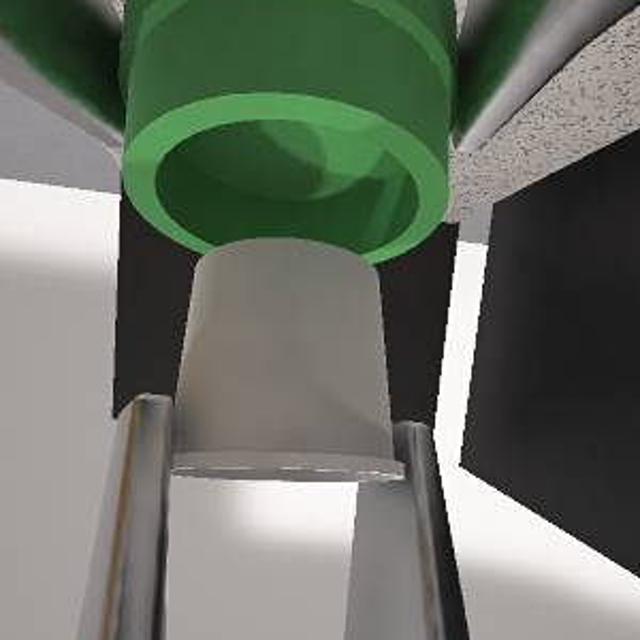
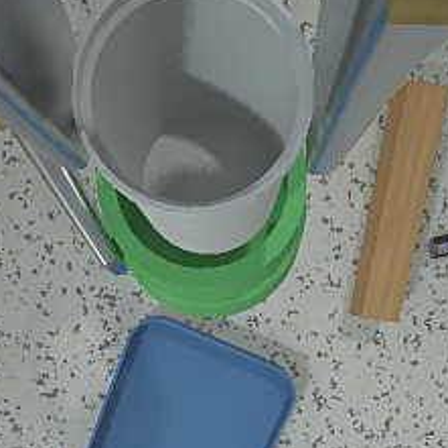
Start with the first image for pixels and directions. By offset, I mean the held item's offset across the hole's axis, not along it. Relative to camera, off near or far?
Far
